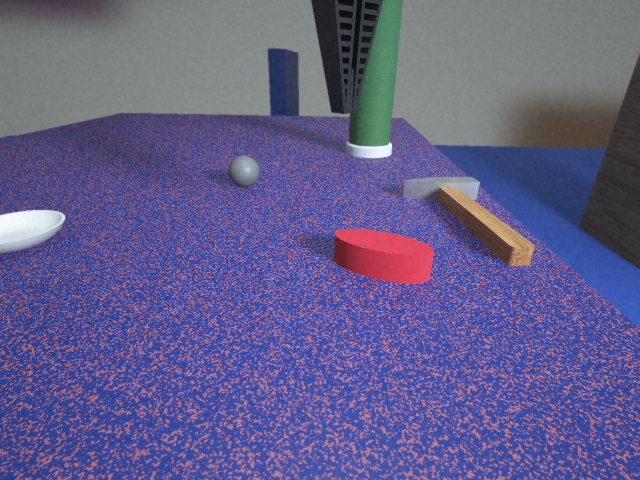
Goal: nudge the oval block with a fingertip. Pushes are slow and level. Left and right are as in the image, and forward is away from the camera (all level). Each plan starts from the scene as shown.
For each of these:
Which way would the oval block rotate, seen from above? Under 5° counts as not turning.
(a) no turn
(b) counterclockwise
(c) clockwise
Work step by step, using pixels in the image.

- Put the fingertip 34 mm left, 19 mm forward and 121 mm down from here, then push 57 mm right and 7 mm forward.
Center of mass: (380, 254)
Path: (298, 254) to (361, 251)
Looking along the push, its line passes 24 mm left of the center of mass.
Pushing on the left turns it clockwise.
Answer: c

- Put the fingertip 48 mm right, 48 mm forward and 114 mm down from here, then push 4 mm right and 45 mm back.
Center of mass: (380, 254)
Path: (386, 233) to (400, 256)
Looking along the push, its line passes 16 mm left of the center of mass.
Pushing on the left turns it clockwise.
Answer: c

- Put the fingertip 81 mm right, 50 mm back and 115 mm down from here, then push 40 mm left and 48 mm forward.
Center of mass: (380, 254)
Path: (455, 293) to (387, 259)
The line of the push goes through the center of mass.
The fingertip meets that side 35° from head-on, so it slides along it, and the force ends up right of the center of mass.
That turns it counterclockwise.
Answer: b

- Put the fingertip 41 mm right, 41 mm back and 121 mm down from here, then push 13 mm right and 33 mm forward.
Center of mass: (380, 254)
Path: (396, 293) to (404, 270)
Looking along the push, its line passes 22 mm right of the center of mass.
Pushing on the right turns it counterclockwise.
Answer: b

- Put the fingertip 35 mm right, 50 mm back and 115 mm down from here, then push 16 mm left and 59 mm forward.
Center of mass: (380, 254)
Path: (390, 292) to (359, 253)
Looking along the push, its line passes 15 mm left of the center of mass.
Pushing on the left turns it clockwise.
Answer: c
